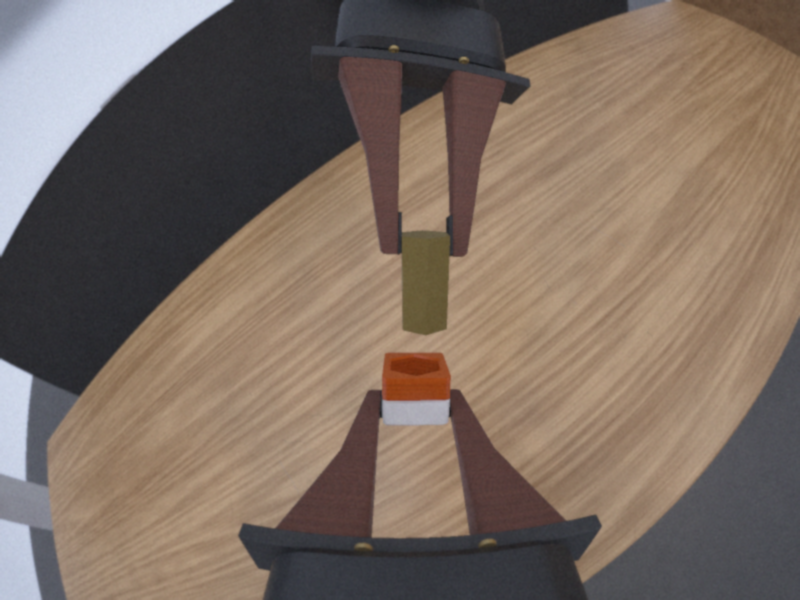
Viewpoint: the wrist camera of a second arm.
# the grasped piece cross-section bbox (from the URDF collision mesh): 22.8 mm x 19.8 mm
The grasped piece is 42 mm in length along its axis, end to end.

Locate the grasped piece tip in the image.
(423, 324)
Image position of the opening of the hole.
(415, 364)
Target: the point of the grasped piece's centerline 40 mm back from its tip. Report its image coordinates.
(424, 238)
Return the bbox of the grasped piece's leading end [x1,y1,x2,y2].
[402, 315, 446, 334]
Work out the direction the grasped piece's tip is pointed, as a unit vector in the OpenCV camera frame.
[0.01, 0.94, 0.34]
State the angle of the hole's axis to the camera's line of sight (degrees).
69°
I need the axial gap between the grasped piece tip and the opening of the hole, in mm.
18.4 mm
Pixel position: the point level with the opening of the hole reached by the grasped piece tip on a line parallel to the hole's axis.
(423, 362)
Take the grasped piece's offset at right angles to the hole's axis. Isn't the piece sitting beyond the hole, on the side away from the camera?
Yes
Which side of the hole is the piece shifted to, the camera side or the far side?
The far side, 2.9 mm.
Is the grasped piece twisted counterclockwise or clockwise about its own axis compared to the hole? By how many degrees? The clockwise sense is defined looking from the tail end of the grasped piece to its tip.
counterclockwise, 1°
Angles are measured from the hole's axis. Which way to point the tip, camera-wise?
Toward the camera.
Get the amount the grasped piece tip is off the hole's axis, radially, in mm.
4.7 mm
